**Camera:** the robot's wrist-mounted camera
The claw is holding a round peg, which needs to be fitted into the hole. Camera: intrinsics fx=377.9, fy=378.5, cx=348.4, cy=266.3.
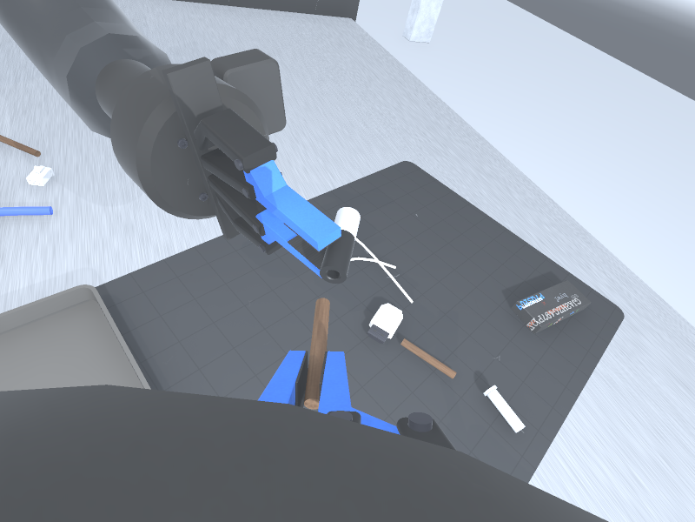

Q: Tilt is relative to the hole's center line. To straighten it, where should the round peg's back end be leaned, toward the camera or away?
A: It should be leaned away from the camera.

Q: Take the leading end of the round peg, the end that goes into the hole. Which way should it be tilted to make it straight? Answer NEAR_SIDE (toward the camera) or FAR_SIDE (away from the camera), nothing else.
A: NEAR_SIDE

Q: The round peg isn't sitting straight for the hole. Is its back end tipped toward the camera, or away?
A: Toward

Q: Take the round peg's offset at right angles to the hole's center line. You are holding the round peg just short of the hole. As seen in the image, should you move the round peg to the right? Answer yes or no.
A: Yes

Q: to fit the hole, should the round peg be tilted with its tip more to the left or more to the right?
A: right

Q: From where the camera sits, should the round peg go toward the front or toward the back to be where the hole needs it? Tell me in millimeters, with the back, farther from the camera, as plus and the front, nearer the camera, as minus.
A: +2 mm

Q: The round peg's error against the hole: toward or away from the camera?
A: Toward

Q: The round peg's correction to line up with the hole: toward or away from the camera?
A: Away
